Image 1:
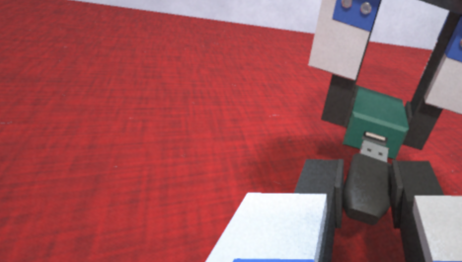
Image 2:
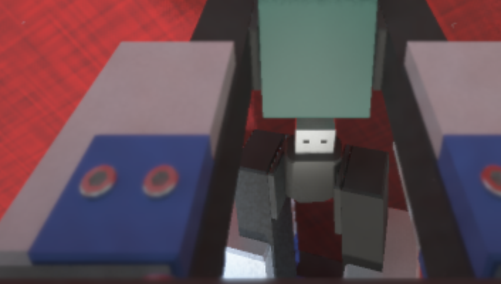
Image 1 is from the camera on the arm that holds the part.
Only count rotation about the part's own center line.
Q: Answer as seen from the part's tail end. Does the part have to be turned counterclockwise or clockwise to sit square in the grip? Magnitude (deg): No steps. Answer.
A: Counterclockwise, 17 degrees
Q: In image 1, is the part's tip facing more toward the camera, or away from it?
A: Away
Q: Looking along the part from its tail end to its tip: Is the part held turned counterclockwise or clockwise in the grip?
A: Clockwise
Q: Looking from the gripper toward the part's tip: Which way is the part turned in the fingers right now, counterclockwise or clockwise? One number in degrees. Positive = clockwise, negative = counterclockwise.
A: 17
